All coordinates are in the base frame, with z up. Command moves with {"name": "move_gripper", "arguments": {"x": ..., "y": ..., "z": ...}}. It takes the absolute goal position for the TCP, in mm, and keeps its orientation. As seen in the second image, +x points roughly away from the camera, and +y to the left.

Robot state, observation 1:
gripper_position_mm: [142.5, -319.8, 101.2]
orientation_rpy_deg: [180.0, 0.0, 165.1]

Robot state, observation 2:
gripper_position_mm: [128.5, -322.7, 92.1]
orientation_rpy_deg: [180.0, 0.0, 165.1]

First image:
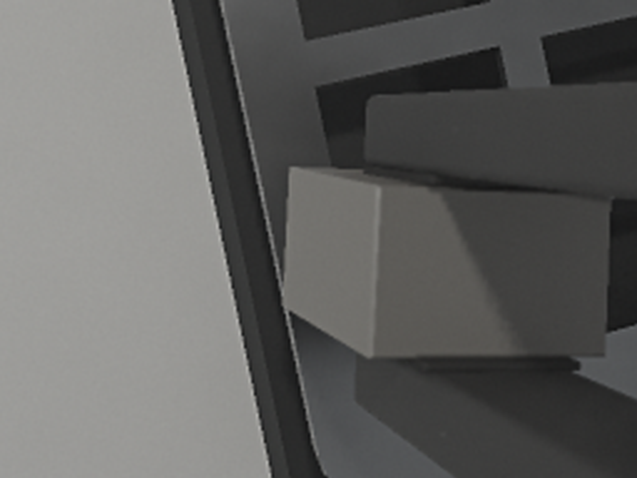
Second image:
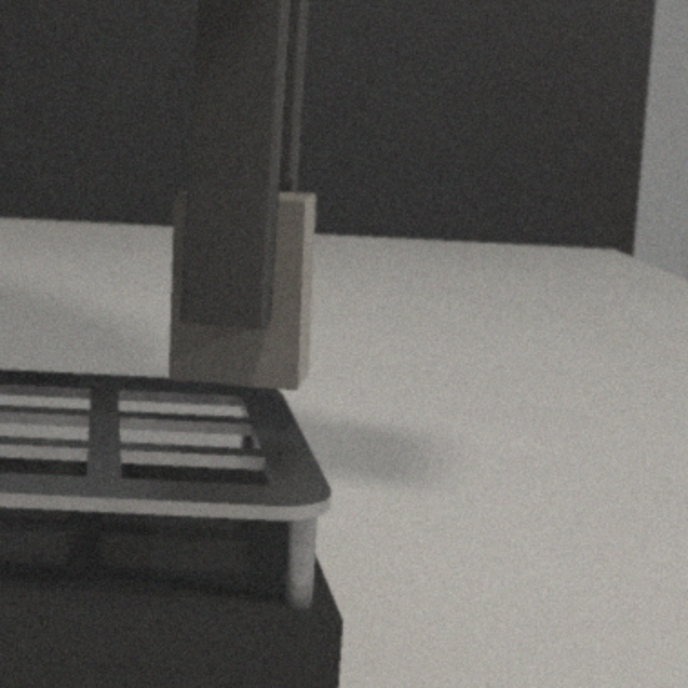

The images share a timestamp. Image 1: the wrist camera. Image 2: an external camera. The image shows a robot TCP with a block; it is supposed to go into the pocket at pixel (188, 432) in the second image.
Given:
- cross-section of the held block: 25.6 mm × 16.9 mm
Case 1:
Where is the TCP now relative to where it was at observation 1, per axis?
[-14.0, -2.9, -9.1]
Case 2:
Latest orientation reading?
[180.0, 0.0, 165.1]
